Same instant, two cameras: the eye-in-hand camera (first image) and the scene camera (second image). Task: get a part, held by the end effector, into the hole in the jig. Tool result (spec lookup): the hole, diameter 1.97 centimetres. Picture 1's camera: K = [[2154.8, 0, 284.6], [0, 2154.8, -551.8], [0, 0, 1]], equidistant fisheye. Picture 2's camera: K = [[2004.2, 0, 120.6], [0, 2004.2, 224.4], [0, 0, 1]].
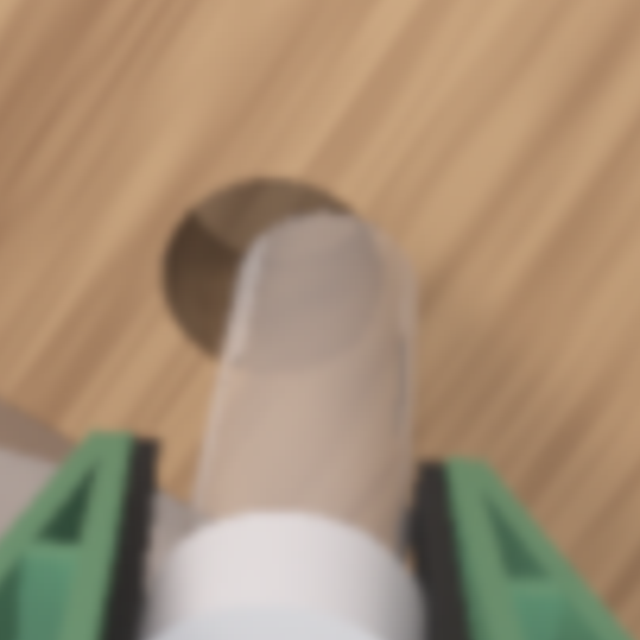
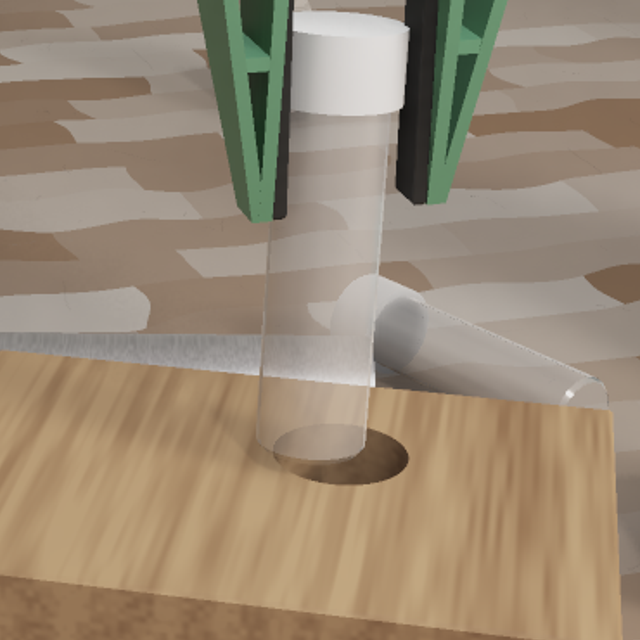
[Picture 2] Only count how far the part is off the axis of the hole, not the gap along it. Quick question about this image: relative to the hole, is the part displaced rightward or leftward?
It's displaced leftward.
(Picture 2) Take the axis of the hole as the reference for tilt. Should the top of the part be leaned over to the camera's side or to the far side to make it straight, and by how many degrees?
To the camera's side, 4 degrees.
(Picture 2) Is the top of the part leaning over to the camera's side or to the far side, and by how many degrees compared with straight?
To the far side, 4 degrees.
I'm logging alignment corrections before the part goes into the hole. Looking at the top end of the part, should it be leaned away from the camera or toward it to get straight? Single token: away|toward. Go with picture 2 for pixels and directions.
toward
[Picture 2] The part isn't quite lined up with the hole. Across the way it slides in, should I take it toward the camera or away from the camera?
away
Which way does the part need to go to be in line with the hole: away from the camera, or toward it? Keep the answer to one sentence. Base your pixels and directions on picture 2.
It needs to go away from the camera.
